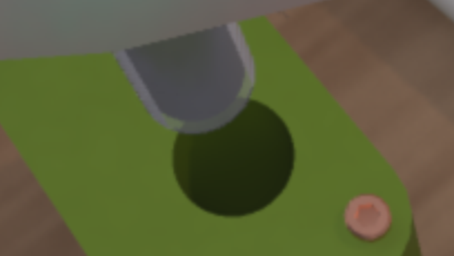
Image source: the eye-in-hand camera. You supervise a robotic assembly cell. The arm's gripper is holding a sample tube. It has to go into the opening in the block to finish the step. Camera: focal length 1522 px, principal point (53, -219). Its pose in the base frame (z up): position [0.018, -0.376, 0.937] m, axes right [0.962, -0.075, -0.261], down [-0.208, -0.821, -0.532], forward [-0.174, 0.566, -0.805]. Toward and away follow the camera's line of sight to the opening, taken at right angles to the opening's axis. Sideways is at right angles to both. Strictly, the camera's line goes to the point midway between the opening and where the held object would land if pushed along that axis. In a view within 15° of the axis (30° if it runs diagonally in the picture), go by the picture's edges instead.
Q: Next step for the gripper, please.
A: It's lined up and straight, so slide it straight in.
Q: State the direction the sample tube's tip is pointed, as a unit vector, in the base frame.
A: [0.01, -0.03, -1.00]
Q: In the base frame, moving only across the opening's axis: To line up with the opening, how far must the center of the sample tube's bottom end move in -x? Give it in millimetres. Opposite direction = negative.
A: 0.2
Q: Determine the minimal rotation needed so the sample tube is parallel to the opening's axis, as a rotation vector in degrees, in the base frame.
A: [2, 1, 0]
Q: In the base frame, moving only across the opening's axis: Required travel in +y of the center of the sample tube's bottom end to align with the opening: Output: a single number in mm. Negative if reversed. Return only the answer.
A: -0.2
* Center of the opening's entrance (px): (232, 155)
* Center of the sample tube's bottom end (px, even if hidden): (197, 80)
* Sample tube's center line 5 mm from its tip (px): (187, 59)
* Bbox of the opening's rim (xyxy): [172, 97, 294, 217]
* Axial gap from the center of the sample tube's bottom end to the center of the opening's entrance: 21.9 mm
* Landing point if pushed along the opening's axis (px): (234, 154)
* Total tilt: 2°
